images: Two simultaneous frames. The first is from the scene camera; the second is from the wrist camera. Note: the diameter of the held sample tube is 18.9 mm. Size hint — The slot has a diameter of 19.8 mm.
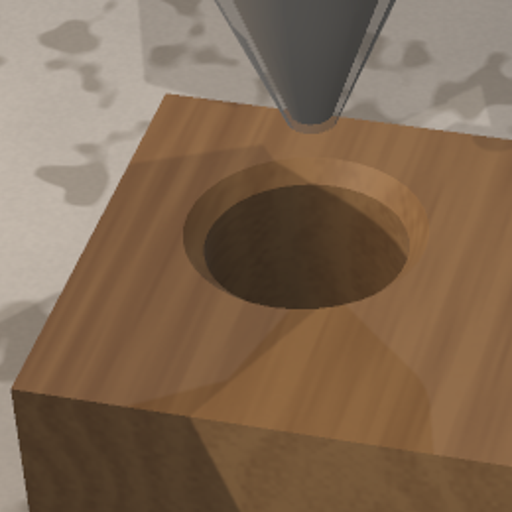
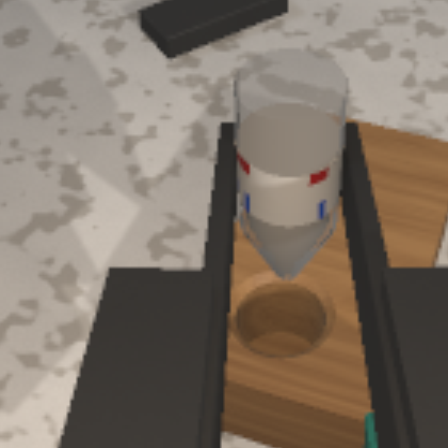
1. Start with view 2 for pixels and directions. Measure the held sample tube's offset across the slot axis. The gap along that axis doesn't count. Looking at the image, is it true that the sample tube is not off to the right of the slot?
No
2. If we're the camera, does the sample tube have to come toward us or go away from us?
toward us
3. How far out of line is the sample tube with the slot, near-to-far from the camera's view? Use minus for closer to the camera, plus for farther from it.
+1 mm
